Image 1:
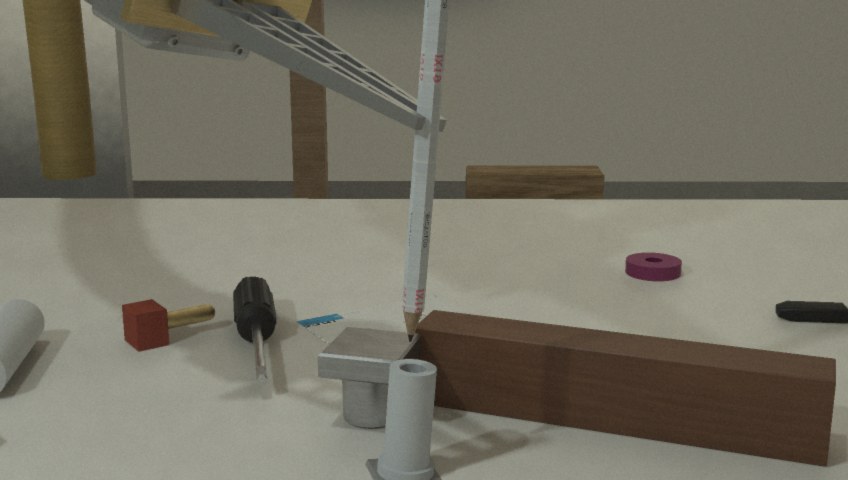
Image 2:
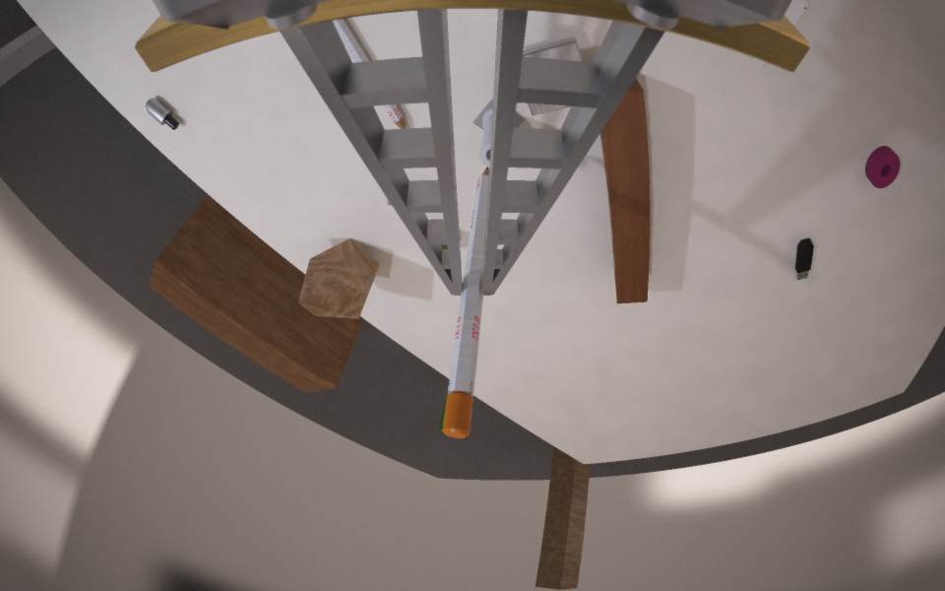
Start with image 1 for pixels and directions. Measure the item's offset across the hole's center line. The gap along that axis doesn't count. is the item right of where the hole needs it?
no

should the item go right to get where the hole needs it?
yes

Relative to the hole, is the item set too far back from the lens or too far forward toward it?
Too far forward toward the lens, 3 mm.

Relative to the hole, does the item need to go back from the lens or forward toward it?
Back from the lens, 3 mm.

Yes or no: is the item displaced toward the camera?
Yes
